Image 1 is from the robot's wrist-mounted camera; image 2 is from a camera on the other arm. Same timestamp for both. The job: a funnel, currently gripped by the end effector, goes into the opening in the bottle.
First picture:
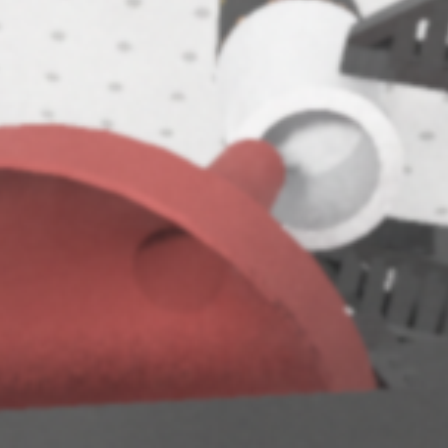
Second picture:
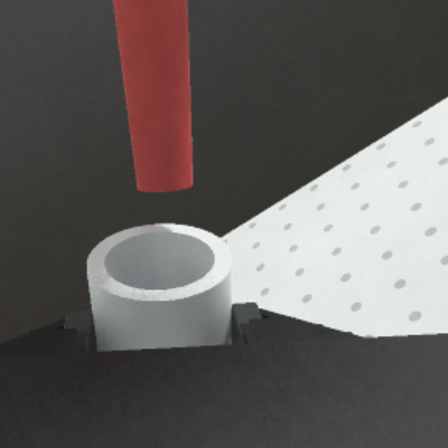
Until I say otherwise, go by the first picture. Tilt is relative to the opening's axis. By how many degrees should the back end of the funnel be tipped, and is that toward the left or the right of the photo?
14°, toward the right.
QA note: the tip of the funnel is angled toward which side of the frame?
Right
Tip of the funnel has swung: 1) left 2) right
2
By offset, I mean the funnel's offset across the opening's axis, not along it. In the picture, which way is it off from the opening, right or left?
left
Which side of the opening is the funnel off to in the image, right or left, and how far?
Left, 9.2 mm
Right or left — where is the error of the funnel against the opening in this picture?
Left
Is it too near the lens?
Yes
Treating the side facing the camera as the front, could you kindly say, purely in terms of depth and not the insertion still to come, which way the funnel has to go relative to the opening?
Toward the back
